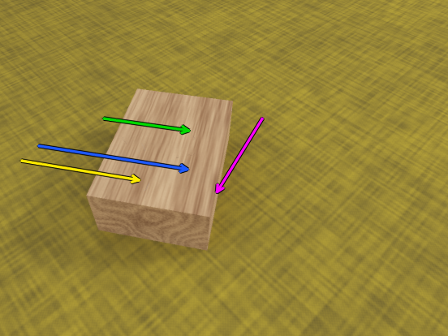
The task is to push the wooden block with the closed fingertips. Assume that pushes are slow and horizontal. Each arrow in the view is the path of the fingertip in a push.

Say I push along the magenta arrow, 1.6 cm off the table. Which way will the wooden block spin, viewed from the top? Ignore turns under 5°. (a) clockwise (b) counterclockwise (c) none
a
